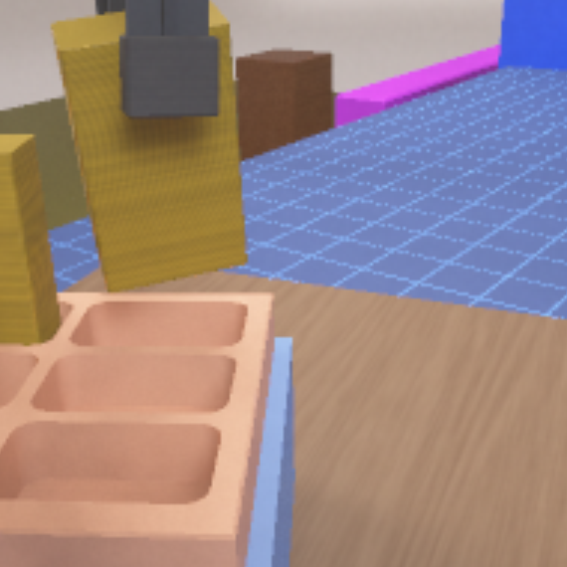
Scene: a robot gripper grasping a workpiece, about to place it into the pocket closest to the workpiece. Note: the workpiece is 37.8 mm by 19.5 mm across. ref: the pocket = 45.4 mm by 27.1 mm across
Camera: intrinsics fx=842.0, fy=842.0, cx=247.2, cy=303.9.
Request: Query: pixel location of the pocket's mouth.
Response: (161, 322)

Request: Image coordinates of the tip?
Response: (171, 259)

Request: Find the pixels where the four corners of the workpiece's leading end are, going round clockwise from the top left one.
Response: (97, 255), (229, 227), (248, 264), (108, 294)

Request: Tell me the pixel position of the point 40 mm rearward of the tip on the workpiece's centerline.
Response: (152, 123)

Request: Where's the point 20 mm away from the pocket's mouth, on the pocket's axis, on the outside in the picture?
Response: (154, 253)

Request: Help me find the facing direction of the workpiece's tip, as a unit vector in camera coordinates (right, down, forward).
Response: [0.06, 0.79, 0.61]

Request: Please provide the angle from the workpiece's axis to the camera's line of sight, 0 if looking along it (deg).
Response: 56 degrees

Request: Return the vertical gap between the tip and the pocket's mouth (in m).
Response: 0.015 m

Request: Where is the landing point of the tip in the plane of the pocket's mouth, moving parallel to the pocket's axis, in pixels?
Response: (175, 308)

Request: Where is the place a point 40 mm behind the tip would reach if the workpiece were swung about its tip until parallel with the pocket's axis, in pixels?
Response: (159, 111)

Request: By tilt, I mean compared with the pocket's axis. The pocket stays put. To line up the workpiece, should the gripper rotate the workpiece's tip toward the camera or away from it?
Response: Rotate the tip 12° toward the camera.

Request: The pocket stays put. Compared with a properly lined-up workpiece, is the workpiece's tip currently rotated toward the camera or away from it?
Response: The tip is rotated 12° away from the camera.

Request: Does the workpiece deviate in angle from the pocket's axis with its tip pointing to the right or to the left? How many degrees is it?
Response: Right, 3 degrees

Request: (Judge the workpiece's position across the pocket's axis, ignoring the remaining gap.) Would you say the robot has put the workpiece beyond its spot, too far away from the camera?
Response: Yes

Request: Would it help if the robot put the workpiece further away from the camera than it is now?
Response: No

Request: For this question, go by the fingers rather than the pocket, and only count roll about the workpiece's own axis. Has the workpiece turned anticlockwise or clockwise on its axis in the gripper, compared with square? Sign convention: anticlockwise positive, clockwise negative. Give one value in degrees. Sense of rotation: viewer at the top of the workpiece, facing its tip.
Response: -1

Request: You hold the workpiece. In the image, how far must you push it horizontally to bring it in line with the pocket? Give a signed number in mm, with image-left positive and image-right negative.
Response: +4 mm

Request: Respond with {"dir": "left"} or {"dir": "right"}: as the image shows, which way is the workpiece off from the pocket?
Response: {"dir": "right"}

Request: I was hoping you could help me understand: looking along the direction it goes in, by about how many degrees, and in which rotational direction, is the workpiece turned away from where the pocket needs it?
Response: 21° counterclockwise

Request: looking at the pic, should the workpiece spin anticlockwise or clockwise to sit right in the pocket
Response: clockwise

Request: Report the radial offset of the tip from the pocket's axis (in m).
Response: 0.009 m
